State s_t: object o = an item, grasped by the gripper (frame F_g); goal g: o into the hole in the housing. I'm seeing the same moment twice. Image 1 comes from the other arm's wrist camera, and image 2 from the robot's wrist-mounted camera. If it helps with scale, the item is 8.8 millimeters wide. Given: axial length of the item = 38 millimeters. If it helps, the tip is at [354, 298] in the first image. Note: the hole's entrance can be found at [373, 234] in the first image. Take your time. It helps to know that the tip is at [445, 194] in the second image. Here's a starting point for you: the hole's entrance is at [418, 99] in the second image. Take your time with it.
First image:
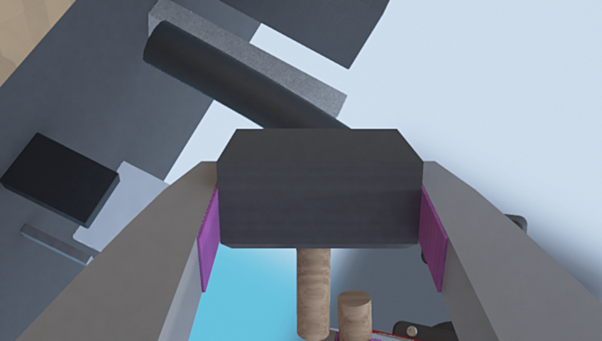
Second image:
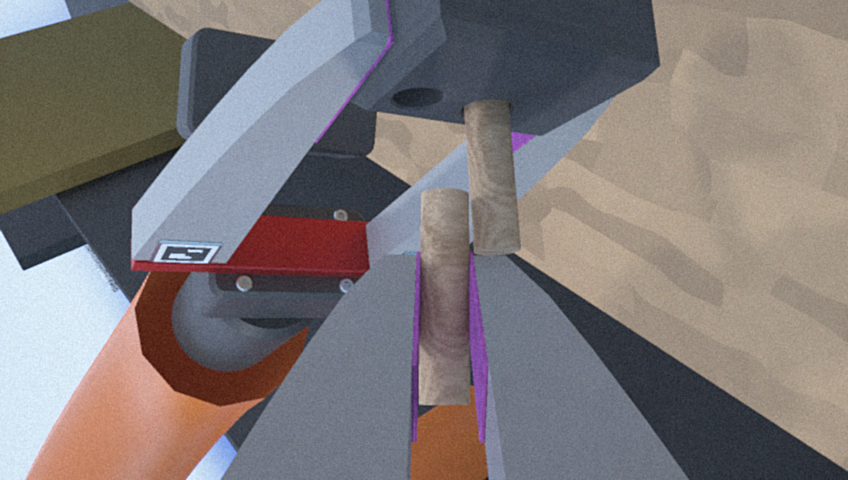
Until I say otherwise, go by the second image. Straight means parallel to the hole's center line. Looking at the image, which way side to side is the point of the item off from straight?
Right
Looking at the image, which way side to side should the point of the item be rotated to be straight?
Left
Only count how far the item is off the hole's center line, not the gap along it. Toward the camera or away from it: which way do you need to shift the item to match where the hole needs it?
Toward
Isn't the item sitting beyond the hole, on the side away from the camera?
Yes
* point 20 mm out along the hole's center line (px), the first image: [370, 304]
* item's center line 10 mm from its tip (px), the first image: [355, 331]
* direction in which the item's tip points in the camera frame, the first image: [-0.06, -0.97, -0.26]
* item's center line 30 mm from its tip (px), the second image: [444, 360]
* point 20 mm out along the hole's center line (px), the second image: [424, 203]
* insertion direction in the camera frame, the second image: [-0.06, -0.98, 0.21]
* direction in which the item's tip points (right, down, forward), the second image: [0.01, -0.98, 0.21]
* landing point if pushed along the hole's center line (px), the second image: [439, 102]
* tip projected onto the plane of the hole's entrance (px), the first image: [355, 234]
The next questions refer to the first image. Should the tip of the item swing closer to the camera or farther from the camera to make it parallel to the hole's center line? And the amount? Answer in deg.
closer, 1.3°
